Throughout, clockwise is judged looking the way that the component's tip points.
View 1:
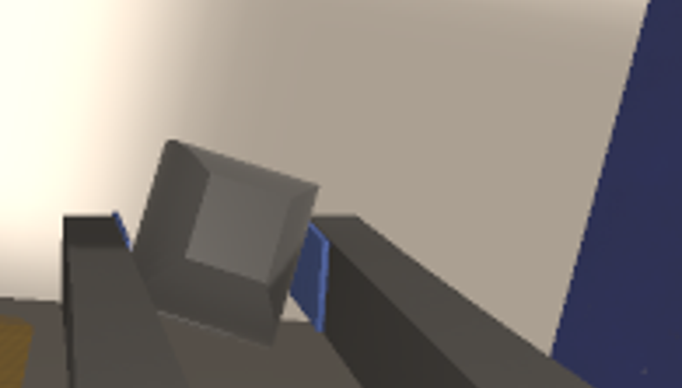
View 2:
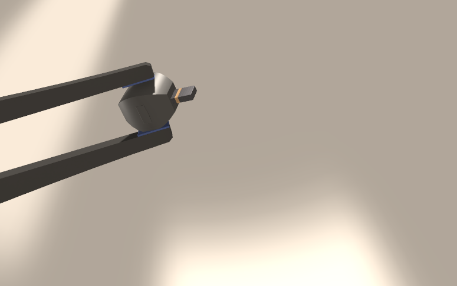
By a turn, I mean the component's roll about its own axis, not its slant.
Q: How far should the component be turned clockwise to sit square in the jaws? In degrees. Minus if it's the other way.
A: -18

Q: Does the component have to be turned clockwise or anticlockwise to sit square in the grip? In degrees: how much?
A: anticlockwise, 18°
